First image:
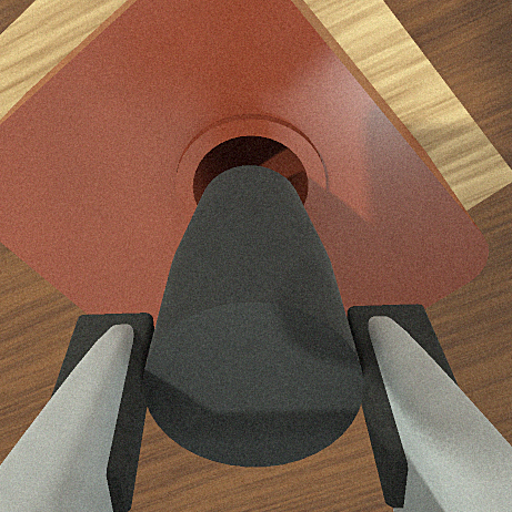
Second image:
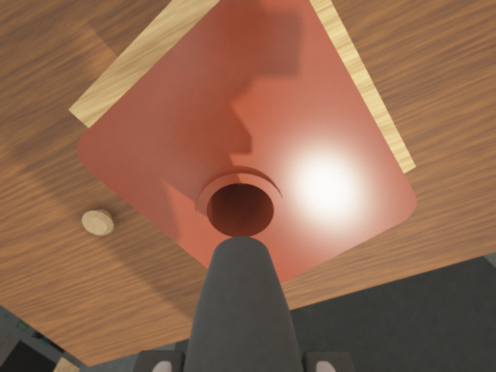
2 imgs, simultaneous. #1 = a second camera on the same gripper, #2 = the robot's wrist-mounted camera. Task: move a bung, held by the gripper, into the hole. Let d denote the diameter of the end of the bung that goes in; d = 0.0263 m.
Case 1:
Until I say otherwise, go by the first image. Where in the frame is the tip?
(250, 210)
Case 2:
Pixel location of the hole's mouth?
(250, 188)
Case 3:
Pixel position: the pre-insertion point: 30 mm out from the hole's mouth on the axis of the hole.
(254, 270)
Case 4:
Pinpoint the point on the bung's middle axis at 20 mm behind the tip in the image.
(250, 273)
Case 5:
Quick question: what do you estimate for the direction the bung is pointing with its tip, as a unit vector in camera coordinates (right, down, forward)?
[0.03, -0.38, 0.92]
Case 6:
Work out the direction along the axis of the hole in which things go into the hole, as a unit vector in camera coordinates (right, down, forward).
[0.02, -0.40, 0.92]
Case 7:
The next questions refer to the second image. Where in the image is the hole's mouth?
(240, 212)
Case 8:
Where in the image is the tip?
(241, 257)
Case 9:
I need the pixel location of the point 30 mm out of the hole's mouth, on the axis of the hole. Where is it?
(240, 272)
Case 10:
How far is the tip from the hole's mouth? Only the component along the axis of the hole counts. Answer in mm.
19 mm
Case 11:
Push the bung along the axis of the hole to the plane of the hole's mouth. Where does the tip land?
(241, 223)
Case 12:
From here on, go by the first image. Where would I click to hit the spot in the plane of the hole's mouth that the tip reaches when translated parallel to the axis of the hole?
(248, 166)
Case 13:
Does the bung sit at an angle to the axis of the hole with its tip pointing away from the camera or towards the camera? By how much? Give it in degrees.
away, 1 degree
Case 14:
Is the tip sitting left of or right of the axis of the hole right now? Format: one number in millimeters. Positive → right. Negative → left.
0
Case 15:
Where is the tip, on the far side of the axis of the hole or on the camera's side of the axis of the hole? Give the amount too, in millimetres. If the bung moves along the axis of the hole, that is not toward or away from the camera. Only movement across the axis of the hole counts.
camera's side, 6 mm
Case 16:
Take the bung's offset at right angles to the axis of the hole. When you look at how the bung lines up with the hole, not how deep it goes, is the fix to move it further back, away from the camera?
Yes
